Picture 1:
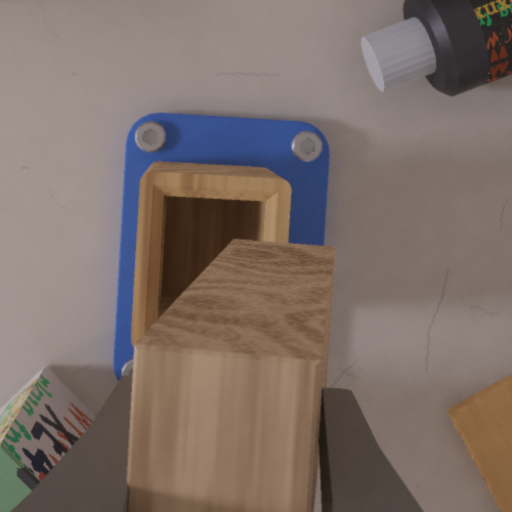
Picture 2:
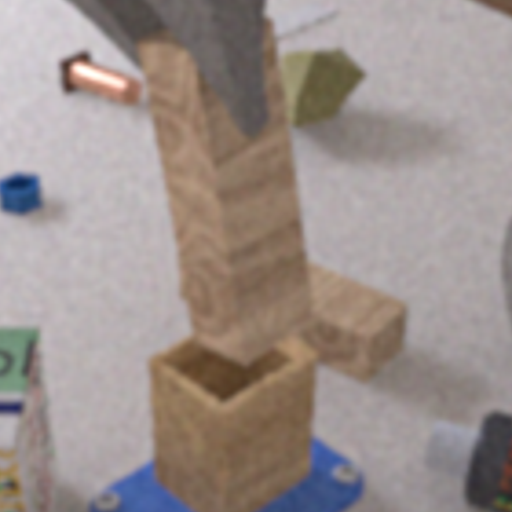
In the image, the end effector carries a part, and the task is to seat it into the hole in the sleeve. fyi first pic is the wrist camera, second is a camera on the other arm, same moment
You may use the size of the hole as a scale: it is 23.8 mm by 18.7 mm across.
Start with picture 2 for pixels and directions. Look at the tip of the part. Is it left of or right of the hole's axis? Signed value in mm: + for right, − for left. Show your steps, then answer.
Leading end at x=254, y=332, hole at x=233, y=356
Gap along the axis ≈ 15.8 mm
Pushed straight in, it lands at x=253, y=386
Its miss has a component of 20.6 px right
Scale that way ≈ 4.21 px/mm
Offset = 20.6 / 4.21 = 4.9 mm
Final answer: +4.9

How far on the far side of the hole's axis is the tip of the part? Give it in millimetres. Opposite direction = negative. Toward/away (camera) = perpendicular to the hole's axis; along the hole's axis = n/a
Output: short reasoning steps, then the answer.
Leading end at x=254, y=332, hole at x=233, y=356
Gap along the axis ≈ 15.8 mm
Pushed straight in, it lands at x=253, y=386
Its miss has a component of 29.5 px toward the camera
Scale that way ≈ 2.67 px/mm
Offset = 29.5 / 2.67 = 11.0 mm
Final answer: -11.0

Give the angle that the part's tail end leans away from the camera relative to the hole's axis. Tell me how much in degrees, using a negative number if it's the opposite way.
+7

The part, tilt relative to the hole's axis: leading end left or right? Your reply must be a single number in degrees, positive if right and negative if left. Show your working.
Leading end at x=254, y=332
50 mm back along its center line: x=221, y=124
If it were straight, that would be at x=254, y=134
The difference has a component of 33.2 px left
At about 4.92 px/mm, that's 33.2 / 4.92 = 6.7 mm
Its tail end leans asin(6.7 / 50) = 8° that way, so its leading end points right
Final answer: +8
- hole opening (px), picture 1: x=211, y=264
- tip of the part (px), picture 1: x=280, y=308
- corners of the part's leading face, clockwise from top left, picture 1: x=234, y=238, x=335, y=246, x=327, y=378, x=226, y=368
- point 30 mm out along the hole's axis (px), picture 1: x=216, y=296
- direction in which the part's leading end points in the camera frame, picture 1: [0.11, -0.04, 0.99]
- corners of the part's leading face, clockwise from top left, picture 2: x=193, y=342, x=262, y=301, x=314, y=322, x=245, y=366
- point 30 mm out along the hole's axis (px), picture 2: x=232, y=252
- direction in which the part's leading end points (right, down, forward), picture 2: [0.22, 0.82, 0.52]
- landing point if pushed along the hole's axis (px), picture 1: x=271, y=290

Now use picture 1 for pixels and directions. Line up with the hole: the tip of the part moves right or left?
left

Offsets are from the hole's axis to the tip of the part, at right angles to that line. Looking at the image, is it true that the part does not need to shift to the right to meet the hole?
Yes

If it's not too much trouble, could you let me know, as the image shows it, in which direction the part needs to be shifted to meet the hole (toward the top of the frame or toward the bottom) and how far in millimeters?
Toward the top of the frame, 4.9 mm
